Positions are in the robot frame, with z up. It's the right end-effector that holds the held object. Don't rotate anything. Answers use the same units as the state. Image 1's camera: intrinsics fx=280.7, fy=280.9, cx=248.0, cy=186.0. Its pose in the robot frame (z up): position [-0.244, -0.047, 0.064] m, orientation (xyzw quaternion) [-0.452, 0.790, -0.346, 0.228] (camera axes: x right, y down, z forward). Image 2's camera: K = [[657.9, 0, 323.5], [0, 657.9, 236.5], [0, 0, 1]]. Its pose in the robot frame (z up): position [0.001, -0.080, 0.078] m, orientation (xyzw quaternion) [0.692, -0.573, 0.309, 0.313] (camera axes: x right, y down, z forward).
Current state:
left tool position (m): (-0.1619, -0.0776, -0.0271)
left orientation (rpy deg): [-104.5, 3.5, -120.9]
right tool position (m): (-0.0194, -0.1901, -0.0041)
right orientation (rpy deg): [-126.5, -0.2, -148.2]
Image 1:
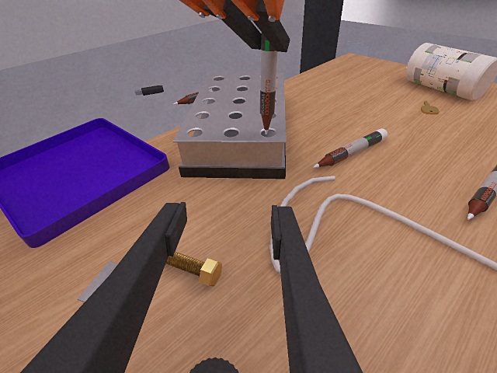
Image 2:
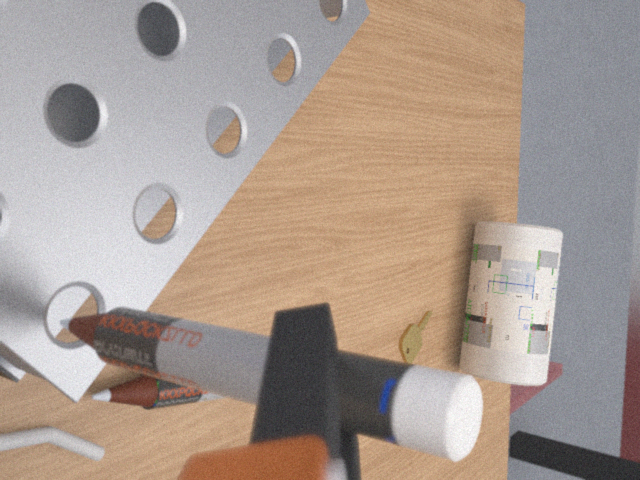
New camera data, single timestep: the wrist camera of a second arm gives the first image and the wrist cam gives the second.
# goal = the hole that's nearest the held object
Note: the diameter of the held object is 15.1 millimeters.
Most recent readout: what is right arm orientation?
[-126.5, -0.2, -148.2]
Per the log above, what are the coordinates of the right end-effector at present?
(-0.0194, -0.1901, -0.0041)
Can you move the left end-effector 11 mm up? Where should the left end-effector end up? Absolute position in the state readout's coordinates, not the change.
(-0.1619, -0.0776, -0.0161)
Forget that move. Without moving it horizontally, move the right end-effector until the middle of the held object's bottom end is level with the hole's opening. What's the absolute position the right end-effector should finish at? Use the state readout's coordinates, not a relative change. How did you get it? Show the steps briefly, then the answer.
Now at (-0.0194, -0.1901, -0.0041)
Move by (0.0000, 0.0000, -0.0002)
x: -0.0194 + 0.0000 = -0.0194
y: -0.1901 + 0.0000 = -0.1901
z: -0.0041 - 0.0002 = -0.0043
Answer: (-0.0194, -0.1901, -0.0043)
